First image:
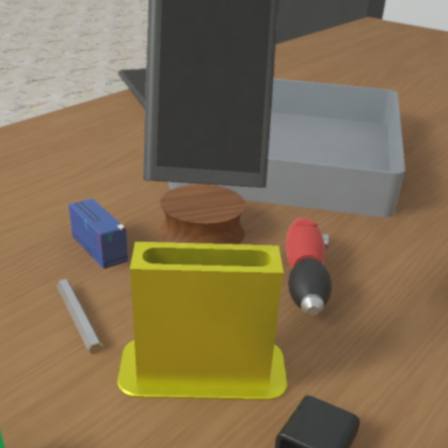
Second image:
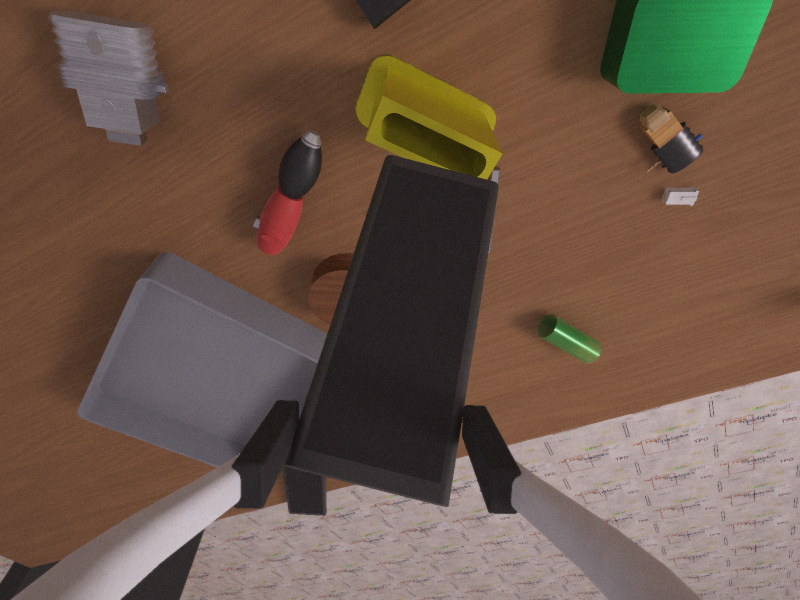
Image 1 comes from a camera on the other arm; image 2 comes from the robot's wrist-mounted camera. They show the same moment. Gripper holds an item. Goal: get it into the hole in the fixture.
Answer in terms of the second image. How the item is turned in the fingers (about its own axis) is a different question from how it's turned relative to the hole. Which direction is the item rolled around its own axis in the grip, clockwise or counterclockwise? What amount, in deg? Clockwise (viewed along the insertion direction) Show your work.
Across its leading end, its midline runs from (384, 160) to (497, 189)
Square in the fingers, that would run from (384, 163) to (499, 185)
So it's rolled about 5° clockwise
Answer: 5 degrees clockwise

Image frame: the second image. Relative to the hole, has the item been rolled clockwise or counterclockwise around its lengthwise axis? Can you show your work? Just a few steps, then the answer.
Across its leading end, its midline runs from (384, 160) to (497, 189)
Matched to the hole, that would run from (388, 149) to (491, 198)
So it's rolled about 14° counterclockwise
Answer: counterclockwise

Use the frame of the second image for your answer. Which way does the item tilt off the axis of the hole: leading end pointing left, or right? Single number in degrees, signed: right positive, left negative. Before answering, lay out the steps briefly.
Leading end at (441, 174)
50 mm back along its center line: (415, 280)
If it were straight, that would be at (450, 238)
The difference has a component of 41.4 px left
At about 3.05 px/mm, that's 41.4 / 3.05 = 13.6 mm
Its tail end leans asin(13.6 / 50) = 16° that way, so its leading end points right
Answer: 16

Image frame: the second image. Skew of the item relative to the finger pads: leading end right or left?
right

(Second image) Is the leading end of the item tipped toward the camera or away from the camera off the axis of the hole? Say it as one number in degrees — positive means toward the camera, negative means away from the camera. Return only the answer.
21

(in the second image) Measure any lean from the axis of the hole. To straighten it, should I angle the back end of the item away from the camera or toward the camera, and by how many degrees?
Toward the camera, 21 degrees
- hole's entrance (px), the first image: (207, 256)
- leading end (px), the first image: (206, 184)
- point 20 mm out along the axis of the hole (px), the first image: (208, 212)
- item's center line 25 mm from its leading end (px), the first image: (209, 113)
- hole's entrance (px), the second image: (434, 147)
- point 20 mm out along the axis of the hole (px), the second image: (436, 163)
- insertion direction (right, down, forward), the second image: [0.02, -0.62, 0.78]
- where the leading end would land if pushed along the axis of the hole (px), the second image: (437, 147)
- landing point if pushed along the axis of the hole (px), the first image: (203, 257)

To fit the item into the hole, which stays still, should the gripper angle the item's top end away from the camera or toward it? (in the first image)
Angle the top end 26 degrees toward the camera.

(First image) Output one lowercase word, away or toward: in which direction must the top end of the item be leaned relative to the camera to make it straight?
toward

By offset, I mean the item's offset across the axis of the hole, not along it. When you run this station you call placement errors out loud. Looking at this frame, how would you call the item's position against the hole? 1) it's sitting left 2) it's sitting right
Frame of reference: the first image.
1

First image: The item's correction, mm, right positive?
1.3 mm
